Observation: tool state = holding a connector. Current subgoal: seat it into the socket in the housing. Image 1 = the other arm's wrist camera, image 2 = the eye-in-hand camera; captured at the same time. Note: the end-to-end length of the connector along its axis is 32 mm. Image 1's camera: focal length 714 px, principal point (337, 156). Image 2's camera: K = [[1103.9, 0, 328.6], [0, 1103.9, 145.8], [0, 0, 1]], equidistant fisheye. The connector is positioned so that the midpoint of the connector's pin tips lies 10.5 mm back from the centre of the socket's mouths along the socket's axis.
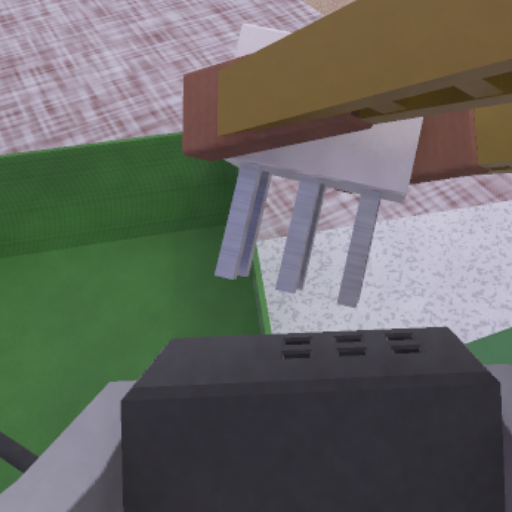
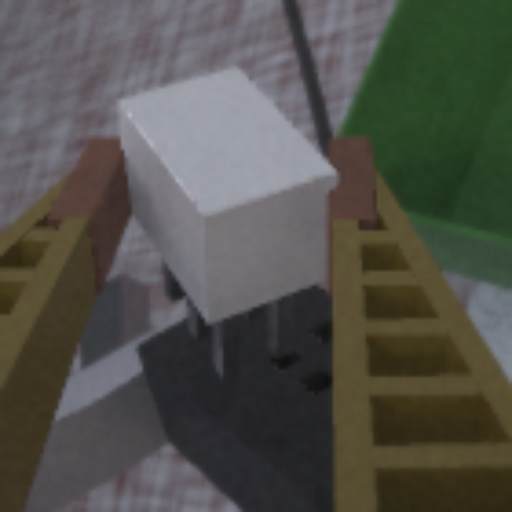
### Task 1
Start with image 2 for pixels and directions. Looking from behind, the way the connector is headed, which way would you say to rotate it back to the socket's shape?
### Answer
Counterclockwise.
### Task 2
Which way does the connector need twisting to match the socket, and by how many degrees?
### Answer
Counterclockwise, 7°
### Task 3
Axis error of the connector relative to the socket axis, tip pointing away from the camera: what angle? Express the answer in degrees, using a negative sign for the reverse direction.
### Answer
11
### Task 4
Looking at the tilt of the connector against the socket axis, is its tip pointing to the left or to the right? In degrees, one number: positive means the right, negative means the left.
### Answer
-10
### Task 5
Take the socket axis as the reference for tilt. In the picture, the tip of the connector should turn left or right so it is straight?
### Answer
right
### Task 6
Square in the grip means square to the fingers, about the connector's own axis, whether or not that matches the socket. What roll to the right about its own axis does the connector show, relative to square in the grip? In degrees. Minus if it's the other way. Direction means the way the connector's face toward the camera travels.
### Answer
31
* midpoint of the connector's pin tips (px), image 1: (289, 289)
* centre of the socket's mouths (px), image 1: (350, 344)
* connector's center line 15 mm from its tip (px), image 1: (314, 179)
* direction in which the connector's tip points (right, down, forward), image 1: [-0.22, 0.97, -0.10]
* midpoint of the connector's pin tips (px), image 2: (226, 321)
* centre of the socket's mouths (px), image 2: (340, 365)
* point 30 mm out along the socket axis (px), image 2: (301, 184)
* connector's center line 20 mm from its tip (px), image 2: (223, 211)
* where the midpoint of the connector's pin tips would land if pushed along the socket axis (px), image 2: (242, 379)
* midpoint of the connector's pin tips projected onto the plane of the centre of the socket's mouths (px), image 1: (292, 368)
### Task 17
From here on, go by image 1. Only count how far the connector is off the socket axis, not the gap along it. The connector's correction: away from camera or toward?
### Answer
Away from the camera.
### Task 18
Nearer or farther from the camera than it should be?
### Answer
nearer
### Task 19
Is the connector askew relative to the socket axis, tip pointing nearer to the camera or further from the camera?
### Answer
nearer
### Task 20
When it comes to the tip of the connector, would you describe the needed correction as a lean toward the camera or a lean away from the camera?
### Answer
Away
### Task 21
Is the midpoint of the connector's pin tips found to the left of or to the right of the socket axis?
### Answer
left
